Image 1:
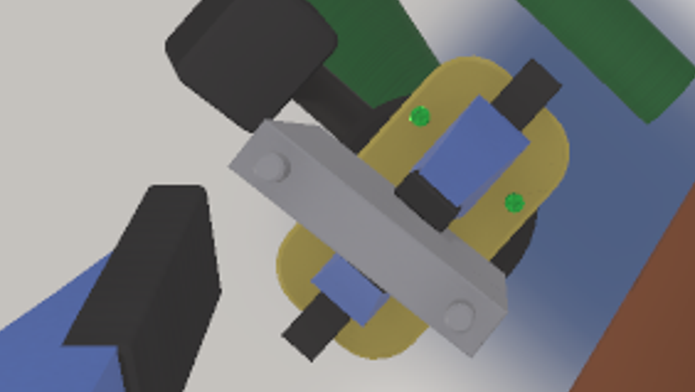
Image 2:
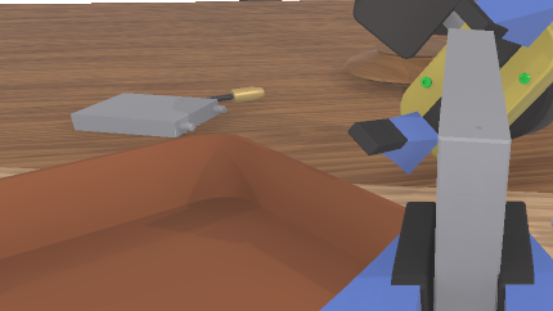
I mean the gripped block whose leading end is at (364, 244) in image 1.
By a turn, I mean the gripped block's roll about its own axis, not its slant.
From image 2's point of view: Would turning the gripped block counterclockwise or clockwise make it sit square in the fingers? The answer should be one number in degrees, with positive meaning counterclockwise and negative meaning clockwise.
3.5
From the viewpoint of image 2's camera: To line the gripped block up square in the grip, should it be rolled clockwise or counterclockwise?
counterclockwise
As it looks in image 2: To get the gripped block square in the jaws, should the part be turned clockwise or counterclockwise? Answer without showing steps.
counterclockwise
